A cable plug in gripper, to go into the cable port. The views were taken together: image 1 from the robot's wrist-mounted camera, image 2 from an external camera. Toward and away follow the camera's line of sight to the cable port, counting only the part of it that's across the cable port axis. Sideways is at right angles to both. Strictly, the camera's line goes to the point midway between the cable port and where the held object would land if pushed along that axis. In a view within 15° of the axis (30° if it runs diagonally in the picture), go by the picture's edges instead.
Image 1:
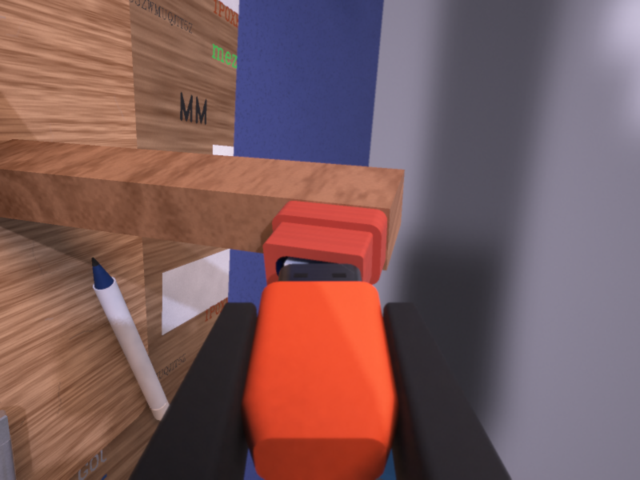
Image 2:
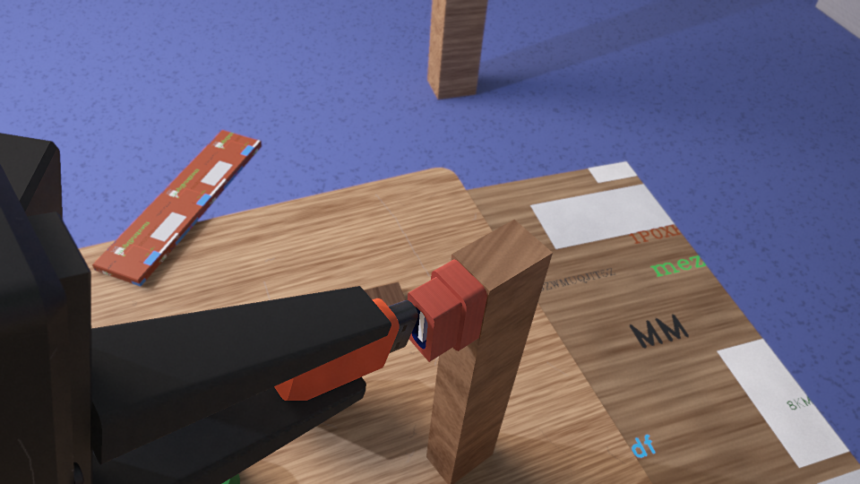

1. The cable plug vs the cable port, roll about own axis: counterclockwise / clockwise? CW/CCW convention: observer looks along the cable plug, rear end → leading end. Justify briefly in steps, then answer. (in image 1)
Across its leading end, its midline runs from x=279, y=277 to x=360, y=277
Matched to the cable port, that would run from x=279, y=278 to x=361, y=276
So it's rolled about 2° clockwise
Answer: Clockwise
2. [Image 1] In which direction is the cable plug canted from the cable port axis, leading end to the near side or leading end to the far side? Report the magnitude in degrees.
Far side, 7°
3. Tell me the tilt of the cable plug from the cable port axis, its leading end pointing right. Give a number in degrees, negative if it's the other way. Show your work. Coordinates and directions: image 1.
Leading end at x=320, y=277
30 mm back along its center line: x=320, y=389
If it were straight, that would be at x=264, y=383
The difference has a component of 51.1 px right
At about 6.44 px/mm, that's 51.1 / 6.44 = 7.9 mm
Its rear end leans asin(7.9 / 30) = 15° that way, so its leading end points left
Answer: -15
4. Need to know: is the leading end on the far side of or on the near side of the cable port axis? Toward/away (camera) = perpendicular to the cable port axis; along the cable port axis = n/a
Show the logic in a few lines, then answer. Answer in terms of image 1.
Image 1: leading end at x=320, y=277, cable port at x=312, y=273
Image 2: leading end at x=405, y=323, cable port at x=419, y=328
Let g be the gap along the axis, d the offset away from image 1's camera, and s the offset to the right in image 1
s ≈ 1.8 mm
In image 1 it looks -0.1 mm out along the axis: 0.62 g + 0.78 d - 0.01 s = -0.1
In image 2 it looks 2.9 mm out along the axis: 0.93 g - 0.02 d - 0.38 s = 2.9
Solving: g = 3.8 mm, d = -3.1 mm
Answer: Near side
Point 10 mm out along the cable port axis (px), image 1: x=297, y=300
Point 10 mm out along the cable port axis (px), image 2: x=392, y=344
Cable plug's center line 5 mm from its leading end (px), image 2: x=392, y=328
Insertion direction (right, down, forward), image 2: [0.79, -0.42, 0.45]
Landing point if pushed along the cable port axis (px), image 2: x=415, y=317
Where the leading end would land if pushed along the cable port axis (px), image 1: x=325, y=267
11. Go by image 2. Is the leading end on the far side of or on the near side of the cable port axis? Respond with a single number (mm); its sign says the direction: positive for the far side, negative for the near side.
-1.6
